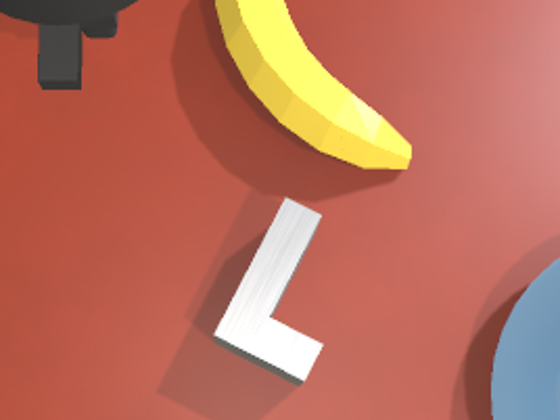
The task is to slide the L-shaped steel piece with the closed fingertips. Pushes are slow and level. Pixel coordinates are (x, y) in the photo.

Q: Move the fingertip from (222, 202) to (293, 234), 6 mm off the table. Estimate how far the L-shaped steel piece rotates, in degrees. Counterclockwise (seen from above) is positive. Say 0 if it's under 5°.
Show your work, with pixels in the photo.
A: In the photo, it goes mostly right.
The center of mass is at (271, 301).
The push's line passes above the center of mass.
Pushing right, above the center of mass, turns it clockwise.
Answer: -27
